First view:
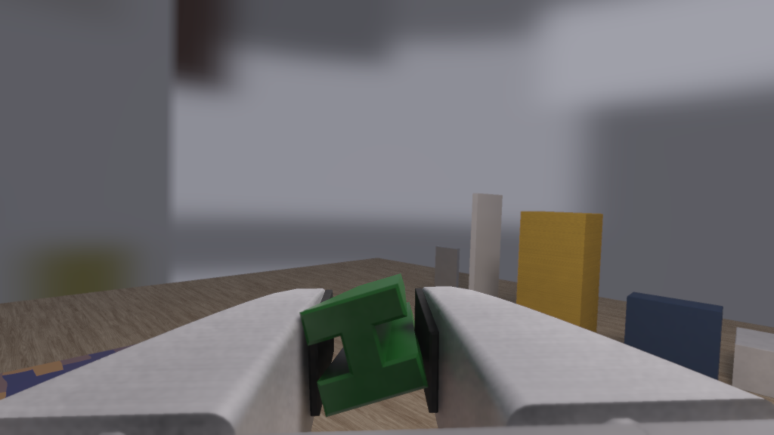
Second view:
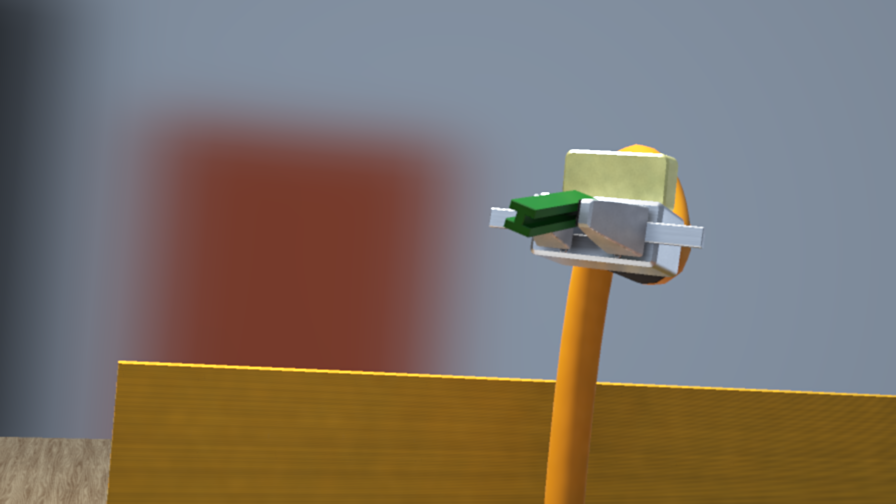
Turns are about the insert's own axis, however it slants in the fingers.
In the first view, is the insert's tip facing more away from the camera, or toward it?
Away

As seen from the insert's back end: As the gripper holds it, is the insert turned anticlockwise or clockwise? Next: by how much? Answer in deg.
Anticlockwise, 15°
